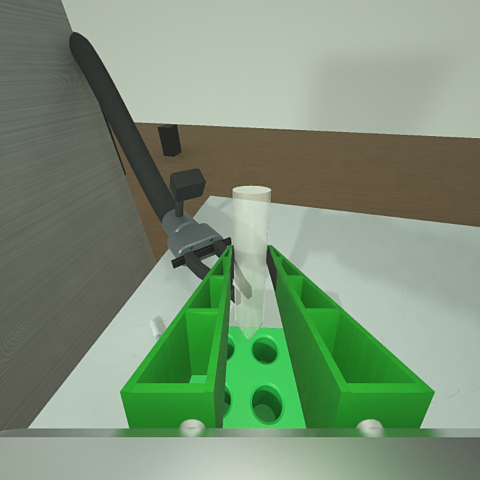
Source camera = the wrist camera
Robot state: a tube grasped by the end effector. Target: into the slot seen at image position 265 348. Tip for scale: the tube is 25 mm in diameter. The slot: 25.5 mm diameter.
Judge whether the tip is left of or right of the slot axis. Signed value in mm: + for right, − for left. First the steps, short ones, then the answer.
Tip at (249, 336), slot at (265, 348)
Gap along the axis ≈ 24.0 mm
Pushed straight in, it lands at (248, 347)
Its miss has a component of 16.5 px left
Scale that way ≈ 1.02 px/mm
Offset = 16.5 / 1.02 = 16.2 mm
Answer: -16.2
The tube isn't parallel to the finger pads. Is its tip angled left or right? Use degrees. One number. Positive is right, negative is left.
0
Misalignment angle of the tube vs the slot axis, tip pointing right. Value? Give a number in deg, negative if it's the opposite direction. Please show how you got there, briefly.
Tip at (249, 336)
50 mm back along its center line: (249, 293)
If it were straight, that would be at (250, 304)
The difference has a component of 2.2 px left
At about 1.25 px/mm, that's 2.2 / 1.25 = 1.8 mm
Its top leans asin(1.8 / 50) = 2° that way, so its tip points right
Answer: 2
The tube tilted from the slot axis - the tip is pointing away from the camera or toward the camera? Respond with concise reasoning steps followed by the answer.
Tip at (249, 336)
50 mm back along its center line: (249, 293)
If it were straight, that would be at (250, 304)
The difference has a component of 12.5 px away from the camera
At about 1.06 px/mm, that's 12.5 / 1.06 = 11.8 mm
Its top leans asin(11.8 / 50) = 14° that way, so its tip points toward the camera
Answer: Toward
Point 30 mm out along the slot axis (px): (267, 333)
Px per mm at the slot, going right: 1.0
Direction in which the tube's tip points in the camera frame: [0.01, 0.90, 0.43]
